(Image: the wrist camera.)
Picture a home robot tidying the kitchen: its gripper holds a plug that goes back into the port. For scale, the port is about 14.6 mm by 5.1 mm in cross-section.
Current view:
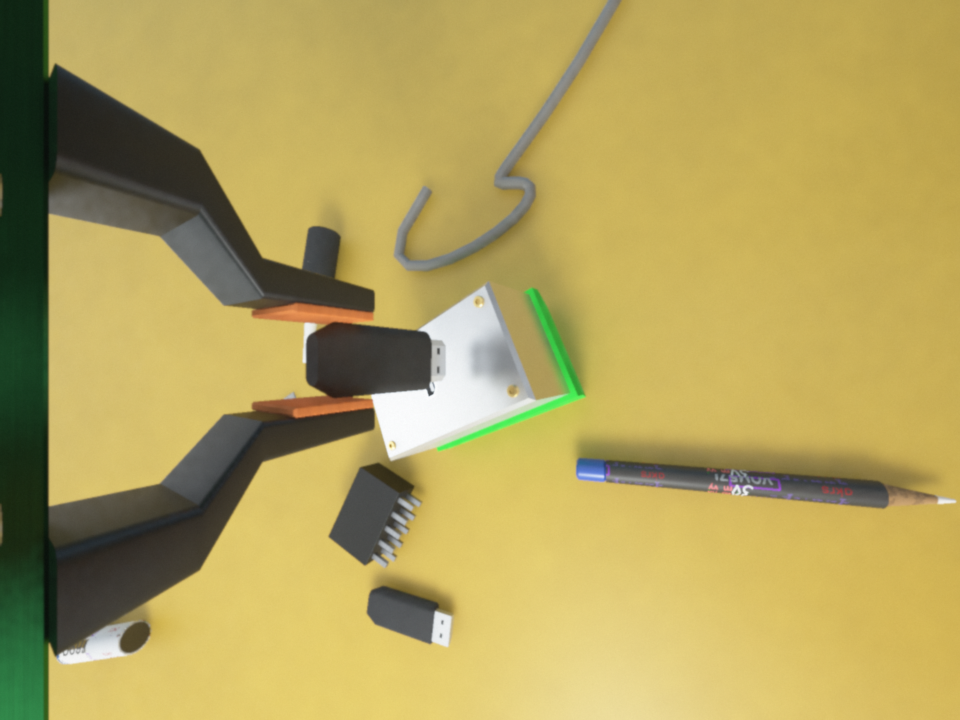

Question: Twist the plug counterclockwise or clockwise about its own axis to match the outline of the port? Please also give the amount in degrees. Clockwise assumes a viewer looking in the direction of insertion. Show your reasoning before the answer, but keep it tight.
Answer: Across its tip, its midline runs from (441, 381) to (441, 340)
Matched to the port, that would run from (447, 379) to (434, 342)
So it's rolled about 24° clockwise
So: Counterclockwise, 24°

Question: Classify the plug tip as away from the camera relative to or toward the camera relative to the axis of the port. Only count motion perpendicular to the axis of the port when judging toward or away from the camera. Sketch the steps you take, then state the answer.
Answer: Tip at (441, 360), port at (427, 377)
Gap along the axis ≈ 9.4 mm
Pushed straight in, it lands at (458, 360)
Its miss has a component of 31.3 px toward the camera
Scale that way ≈ 2.06 px/mm
Offset = 31.3 / 2.06 = 15.2 mm
So: Toward

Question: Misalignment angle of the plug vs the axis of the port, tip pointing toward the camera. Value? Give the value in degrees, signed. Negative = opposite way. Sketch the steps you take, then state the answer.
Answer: Tip at (441, 360)
30 mm back along its center line: (371, 360)
If it were straight, that would be at (369, 360)
The difference has a component of 1.4 px toward the camera
At about 2.43 px/mm, that's 1.4 / 2.43 = 0.6 mm
Its tail end leans asin(0.6 / 30) = 1° that way, so its tip points away from the camera
So: -1
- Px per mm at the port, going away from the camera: 1.9
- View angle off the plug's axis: 39°
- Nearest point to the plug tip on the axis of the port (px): (409, 378)
